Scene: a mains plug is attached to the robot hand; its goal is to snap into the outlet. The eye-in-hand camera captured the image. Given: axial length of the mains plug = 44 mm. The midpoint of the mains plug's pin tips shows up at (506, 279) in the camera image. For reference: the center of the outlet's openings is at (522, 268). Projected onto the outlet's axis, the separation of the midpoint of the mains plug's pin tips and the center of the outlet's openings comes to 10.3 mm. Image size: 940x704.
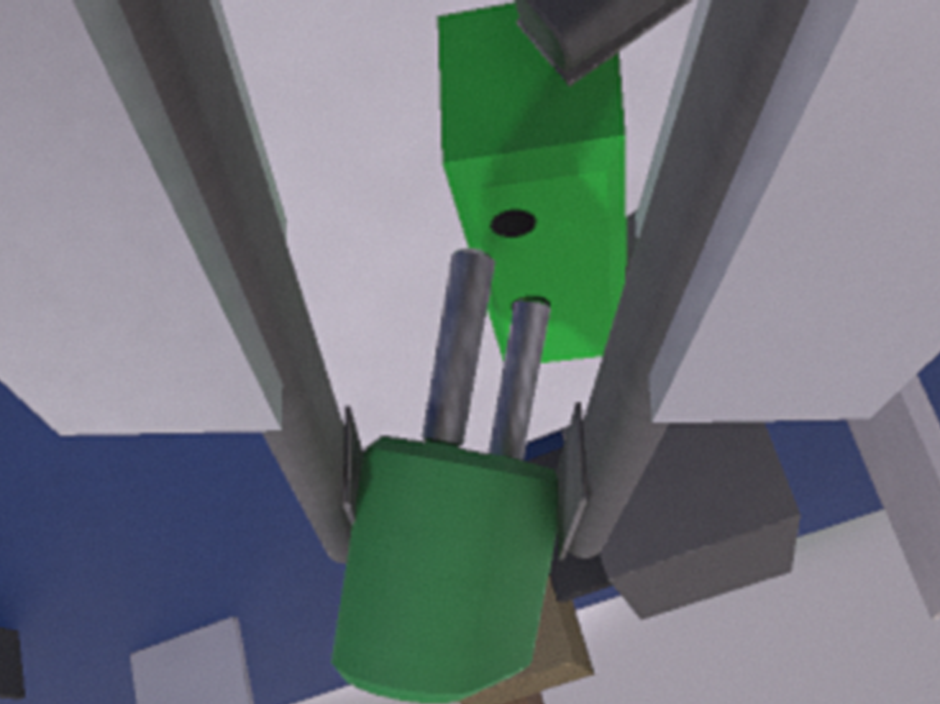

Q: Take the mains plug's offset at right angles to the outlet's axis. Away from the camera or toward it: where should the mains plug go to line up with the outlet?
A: Away from it

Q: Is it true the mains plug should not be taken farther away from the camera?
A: No

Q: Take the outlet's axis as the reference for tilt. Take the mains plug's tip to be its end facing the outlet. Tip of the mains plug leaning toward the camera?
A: Yes

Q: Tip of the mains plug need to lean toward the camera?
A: No

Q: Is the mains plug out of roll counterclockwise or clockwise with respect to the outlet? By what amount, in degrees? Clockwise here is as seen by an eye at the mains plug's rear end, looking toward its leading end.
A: counterclockwise, 10.9°

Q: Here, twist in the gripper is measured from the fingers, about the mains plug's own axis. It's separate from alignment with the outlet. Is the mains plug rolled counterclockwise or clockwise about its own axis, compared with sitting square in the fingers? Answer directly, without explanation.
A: counterclockwise

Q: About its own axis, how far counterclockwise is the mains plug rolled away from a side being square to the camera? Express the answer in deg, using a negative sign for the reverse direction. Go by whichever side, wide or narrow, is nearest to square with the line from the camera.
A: 22.1

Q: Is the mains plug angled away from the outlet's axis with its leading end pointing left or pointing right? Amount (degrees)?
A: right, 13.3°

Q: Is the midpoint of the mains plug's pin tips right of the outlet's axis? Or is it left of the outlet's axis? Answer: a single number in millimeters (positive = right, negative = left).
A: -2

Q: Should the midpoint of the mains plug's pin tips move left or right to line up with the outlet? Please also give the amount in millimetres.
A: right, 2 mm
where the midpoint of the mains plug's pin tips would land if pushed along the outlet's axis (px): (502, 195)
